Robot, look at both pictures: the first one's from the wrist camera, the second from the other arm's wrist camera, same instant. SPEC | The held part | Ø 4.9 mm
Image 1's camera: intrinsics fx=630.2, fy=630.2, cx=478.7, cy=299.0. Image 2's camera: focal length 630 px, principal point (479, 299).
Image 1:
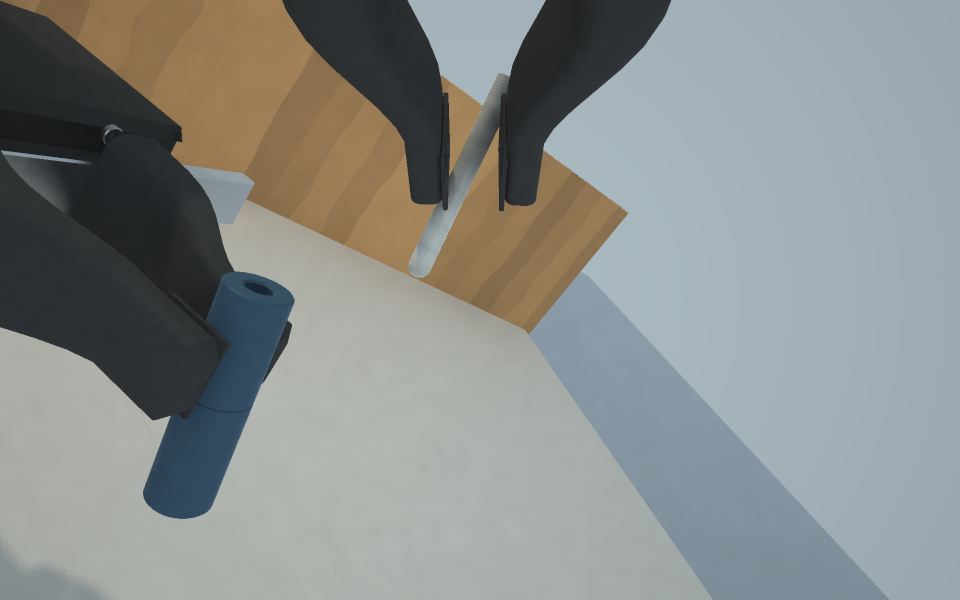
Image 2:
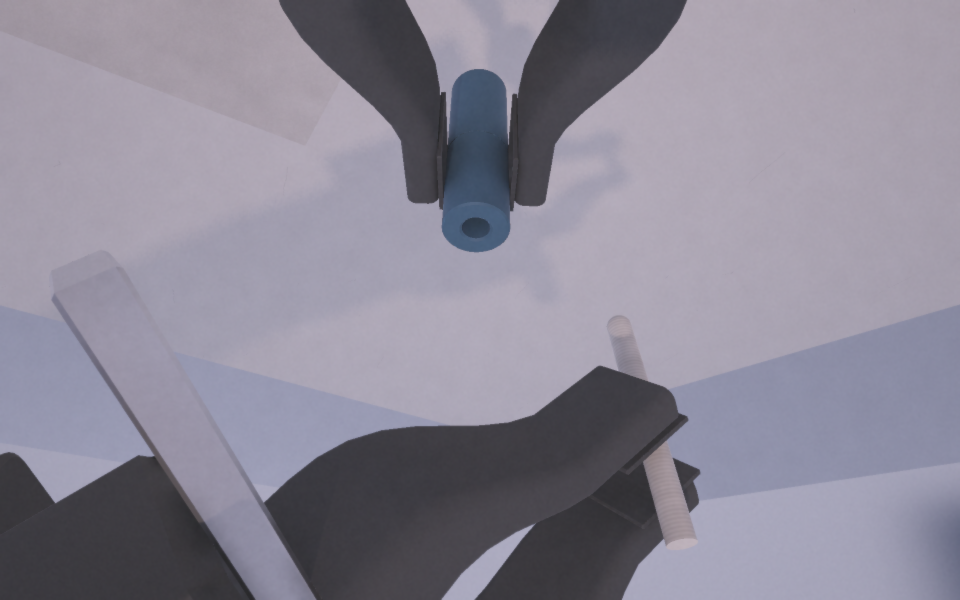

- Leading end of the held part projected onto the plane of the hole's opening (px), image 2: (611, 286)
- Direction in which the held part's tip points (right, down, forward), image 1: [-0.44, 0.89, 0.14]
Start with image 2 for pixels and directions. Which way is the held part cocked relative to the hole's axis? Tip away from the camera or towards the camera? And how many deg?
0°
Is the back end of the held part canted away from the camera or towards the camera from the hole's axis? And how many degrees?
0°
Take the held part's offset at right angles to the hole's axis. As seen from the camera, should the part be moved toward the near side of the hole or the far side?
near
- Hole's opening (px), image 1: (259, 287)
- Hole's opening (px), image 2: (475, 229)
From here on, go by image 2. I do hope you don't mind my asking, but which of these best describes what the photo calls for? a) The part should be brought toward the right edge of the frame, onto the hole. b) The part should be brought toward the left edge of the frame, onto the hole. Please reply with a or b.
b
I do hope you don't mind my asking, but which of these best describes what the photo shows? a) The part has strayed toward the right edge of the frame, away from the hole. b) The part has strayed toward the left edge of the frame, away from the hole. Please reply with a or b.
a
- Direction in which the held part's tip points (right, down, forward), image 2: [-0.08, -0.75, 0.65]
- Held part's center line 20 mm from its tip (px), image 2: (640, 402)
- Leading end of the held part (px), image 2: (616, 317)
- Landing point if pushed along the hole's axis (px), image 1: (399, 310)
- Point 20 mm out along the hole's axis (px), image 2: (474, 309)
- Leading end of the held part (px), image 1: (414, 276)
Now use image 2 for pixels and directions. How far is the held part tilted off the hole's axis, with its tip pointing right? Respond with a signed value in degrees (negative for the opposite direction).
-5
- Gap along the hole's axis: 8.6 mm
